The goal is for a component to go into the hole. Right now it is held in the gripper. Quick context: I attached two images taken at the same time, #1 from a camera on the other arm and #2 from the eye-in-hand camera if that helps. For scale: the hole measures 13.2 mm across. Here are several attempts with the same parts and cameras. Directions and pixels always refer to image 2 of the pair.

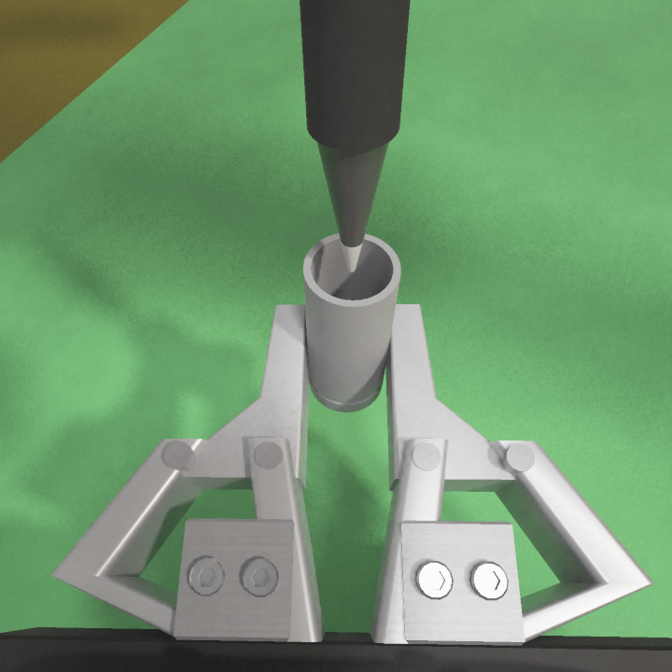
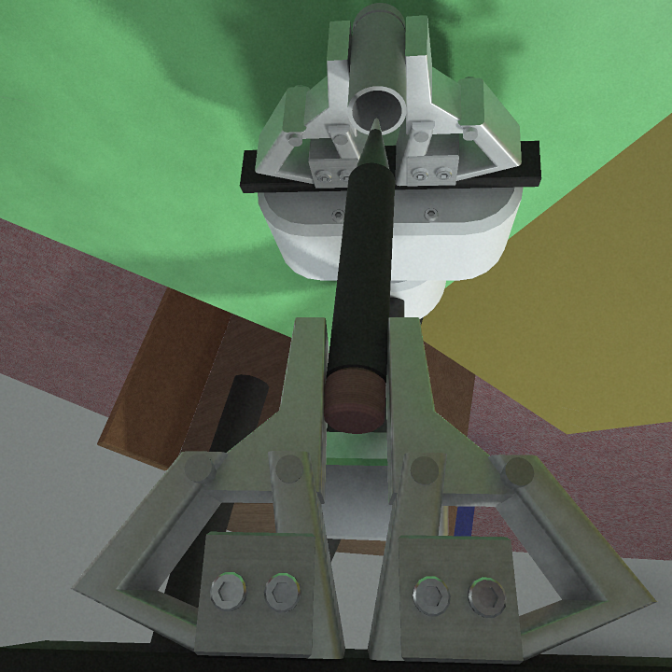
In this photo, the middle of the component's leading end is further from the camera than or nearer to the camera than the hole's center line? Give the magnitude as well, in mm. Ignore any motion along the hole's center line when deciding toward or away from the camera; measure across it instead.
2 mm further
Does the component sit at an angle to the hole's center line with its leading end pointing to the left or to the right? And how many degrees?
2° right
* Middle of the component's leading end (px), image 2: (376, 120)
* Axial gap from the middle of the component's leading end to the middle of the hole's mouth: 1 mm

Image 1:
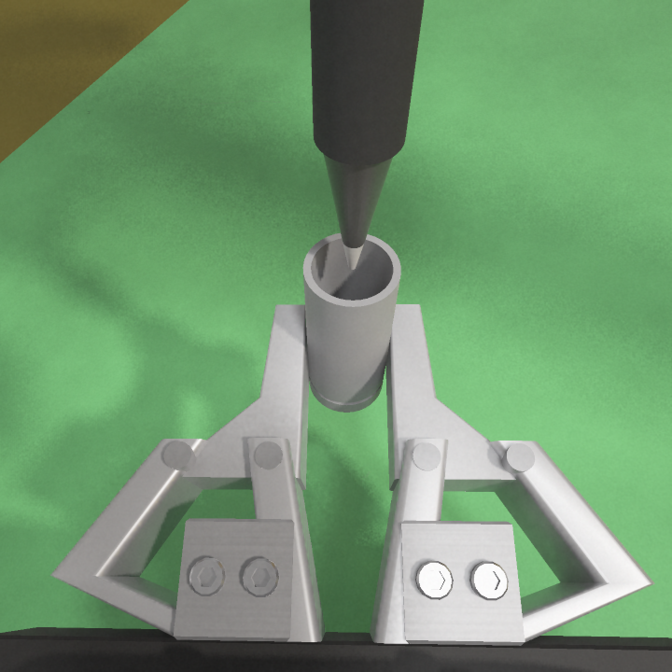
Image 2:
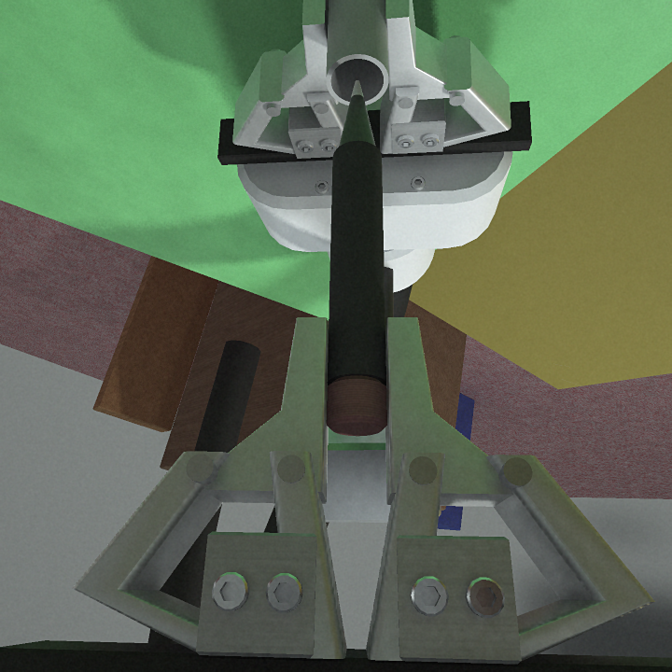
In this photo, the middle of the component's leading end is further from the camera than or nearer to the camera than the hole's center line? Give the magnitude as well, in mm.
0 mm
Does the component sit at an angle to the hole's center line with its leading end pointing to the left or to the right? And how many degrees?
0°
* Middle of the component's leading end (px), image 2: (357, 82)
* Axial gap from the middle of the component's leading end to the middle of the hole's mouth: 0 mm

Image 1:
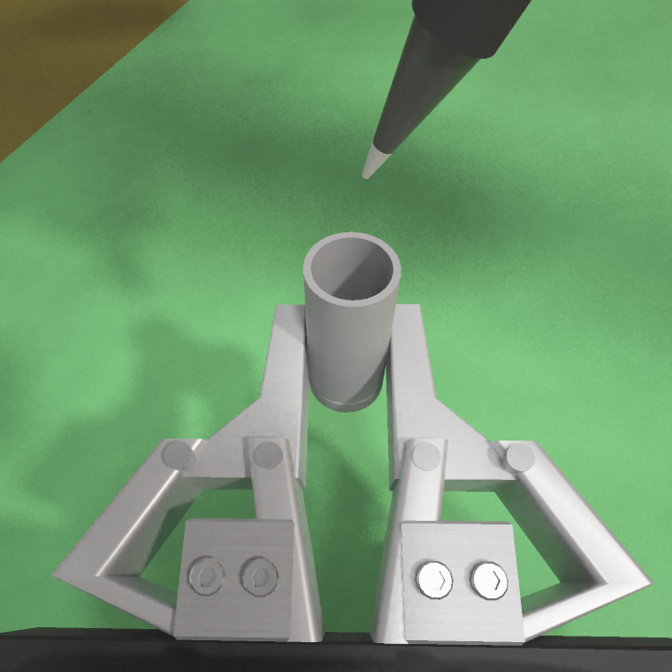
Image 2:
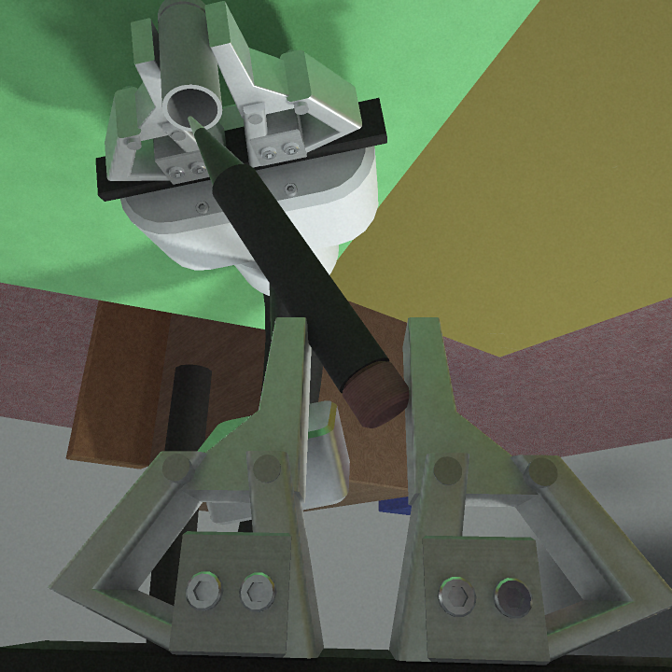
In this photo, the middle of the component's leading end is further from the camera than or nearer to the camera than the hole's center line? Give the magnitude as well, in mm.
8 mm nearer
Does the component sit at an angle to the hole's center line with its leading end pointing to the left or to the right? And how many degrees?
21° left
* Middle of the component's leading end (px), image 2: (189, 118)
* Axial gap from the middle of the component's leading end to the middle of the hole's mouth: 12 mm

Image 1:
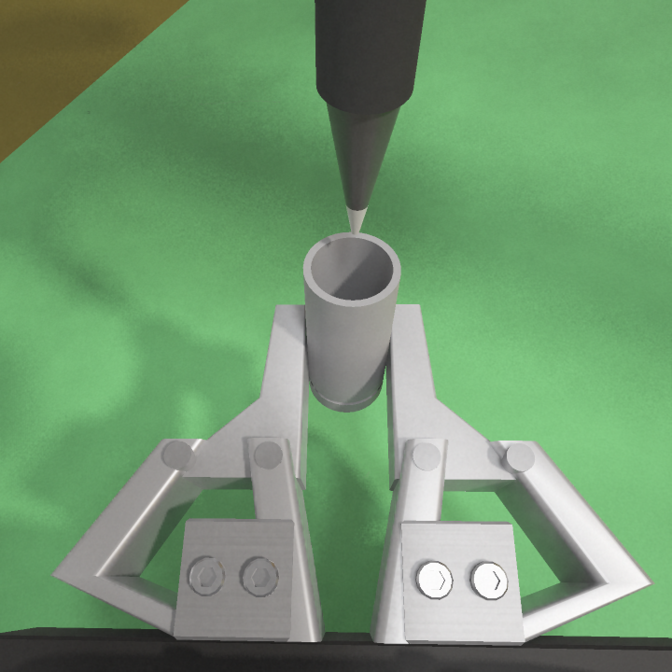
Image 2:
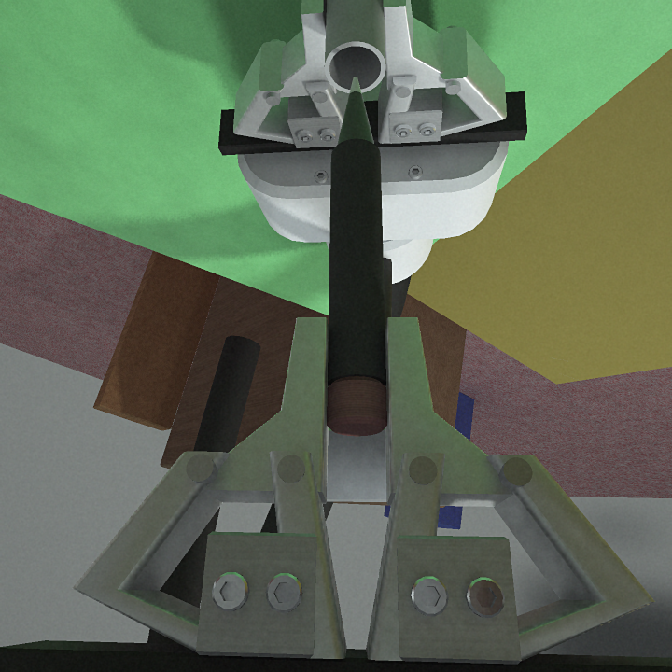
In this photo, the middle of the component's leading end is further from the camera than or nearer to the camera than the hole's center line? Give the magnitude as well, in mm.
2 mm nearer
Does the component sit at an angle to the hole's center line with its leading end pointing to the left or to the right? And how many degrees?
0°
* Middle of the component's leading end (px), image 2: (355, 78)
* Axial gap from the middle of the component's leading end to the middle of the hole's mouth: 6 mm
